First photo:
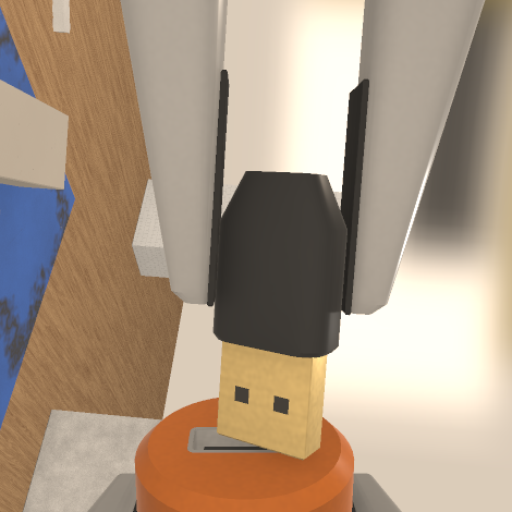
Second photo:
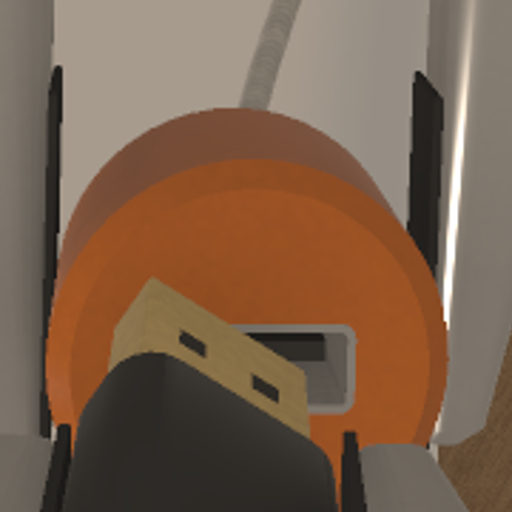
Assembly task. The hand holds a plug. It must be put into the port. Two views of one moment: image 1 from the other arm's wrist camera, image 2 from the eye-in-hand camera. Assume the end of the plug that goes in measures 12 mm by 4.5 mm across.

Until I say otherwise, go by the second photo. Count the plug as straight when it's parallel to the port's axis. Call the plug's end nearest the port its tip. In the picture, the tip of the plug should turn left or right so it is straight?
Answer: left

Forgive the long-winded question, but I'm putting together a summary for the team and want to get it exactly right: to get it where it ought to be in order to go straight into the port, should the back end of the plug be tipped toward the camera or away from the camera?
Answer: Toward

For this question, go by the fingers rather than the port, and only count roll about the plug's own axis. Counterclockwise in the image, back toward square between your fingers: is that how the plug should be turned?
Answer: Yes

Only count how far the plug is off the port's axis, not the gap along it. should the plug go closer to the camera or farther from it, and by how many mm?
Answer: farther from the camera, 2.0 mm

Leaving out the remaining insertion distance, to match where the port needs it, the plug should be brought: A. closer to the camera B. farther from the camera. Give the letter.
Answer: B

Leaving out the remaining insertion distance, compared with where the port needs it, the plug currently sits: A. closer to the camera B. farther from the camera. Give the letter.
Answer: A

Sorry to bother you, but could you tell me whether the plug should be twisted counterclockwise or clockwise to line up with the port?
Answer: Counterclockwise

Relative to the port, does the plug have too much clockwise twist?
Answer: Yes.

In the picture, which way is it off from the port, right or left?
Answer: left
